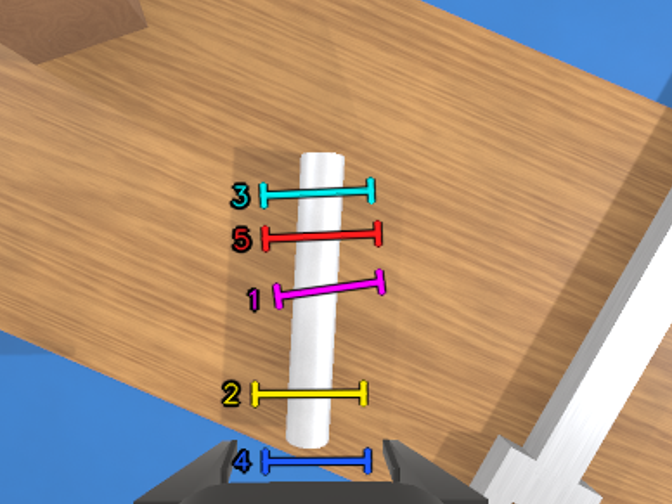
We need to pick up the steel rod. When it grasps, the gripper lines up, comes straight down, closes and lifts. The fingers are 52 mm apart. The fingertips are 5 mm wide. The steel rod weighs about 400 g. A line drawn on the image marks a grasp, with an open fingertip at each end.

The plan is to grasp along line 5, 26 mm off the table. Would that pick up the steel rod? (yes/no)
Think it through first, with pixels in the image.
Open fingertips: (265, 238) and (377, 233)
Way in: clear.
Between the pads: nothing. They close 4 mm short of it.
Answer: no
